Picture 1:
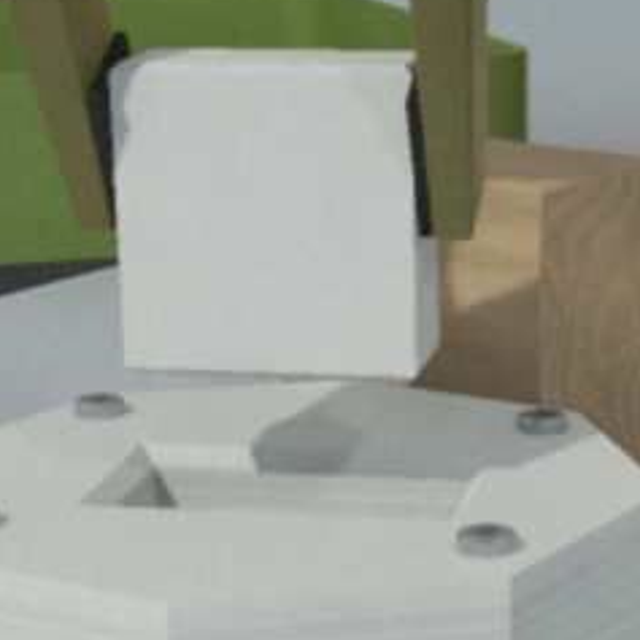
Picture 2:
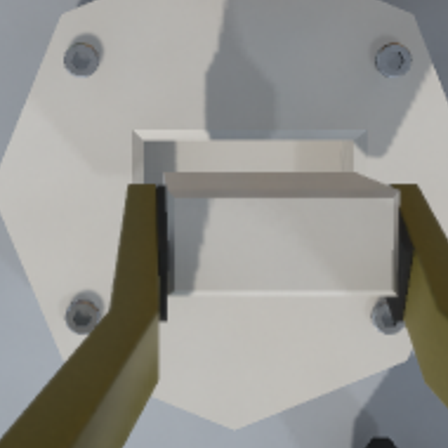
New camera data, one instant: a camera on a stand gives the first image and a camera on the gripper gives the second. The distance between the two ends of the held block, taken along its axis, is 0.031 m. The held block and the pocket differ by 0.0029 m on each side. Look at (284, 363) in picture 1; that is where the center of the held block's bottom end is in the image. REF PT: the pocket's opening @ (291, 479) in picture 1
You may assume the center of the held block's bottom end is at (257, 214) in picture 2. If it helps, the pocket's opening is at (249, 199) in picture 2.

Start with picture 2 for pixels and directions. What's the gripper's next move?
It's lined up and straight, so guide it straight in.
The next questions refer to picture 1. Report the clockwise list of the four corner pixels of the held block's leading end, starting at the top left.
(136, 373), (169, 346), (428, 354), (408, 382)
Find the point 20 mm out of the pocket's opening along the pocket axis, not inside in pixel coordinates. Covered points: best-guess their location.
(286, 294)
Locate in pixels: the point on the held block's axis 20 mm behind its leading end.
(278, 171)
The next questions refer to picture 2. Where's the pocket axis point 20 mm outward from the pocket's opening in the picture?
(263, 213)
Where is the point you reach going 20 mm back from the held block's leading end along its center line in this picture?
(273, 232)
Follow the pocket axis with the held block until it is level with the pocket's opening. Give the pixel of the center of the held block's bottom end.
(249, 205)
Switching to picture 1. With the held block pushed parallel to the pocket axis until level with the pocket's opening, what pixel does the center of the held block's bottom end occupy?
(288, 482)
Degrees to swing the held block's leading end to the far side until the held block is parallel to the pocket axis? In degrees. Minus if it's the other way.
0.0
